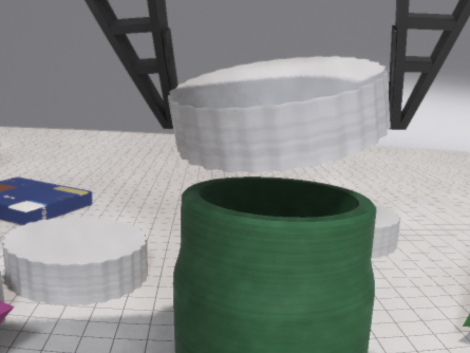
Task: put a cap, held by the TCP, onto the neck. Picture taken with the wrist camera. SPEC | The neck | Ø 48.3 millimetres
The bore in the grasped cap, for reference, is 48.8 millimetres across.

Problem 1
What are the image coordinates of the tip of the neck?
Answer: [279, 195]
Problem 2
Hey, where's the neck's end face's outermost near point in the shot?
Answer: [277, 221]
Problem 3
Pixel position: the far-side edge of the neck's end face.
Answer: [280, 177]
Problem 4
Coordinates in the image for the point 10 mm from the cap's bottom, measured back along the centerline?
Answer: [278, 92]
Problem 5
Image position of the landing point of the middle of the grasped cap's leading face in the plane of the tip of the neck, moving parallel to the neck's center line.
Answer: [278, 191]
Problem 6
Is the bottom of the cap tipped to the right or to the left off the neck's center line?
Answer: right
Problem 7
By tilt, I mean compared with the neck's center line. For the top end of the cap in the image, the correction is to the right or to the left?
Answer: right
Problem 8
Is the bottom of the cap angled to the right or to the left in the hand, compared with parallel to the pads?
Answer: right
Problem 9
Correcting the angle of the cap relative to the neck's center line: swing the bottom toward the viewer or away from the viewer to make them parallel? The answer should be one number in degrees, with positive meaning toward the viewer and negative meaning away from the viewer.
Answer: +12
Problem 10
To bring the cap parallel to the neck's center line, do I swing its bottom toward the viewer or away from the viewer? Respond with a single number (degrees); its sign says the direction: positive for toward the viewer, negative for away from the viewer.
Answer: +12
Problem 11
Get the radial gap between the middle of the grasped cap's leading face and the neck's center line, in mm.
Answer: 4
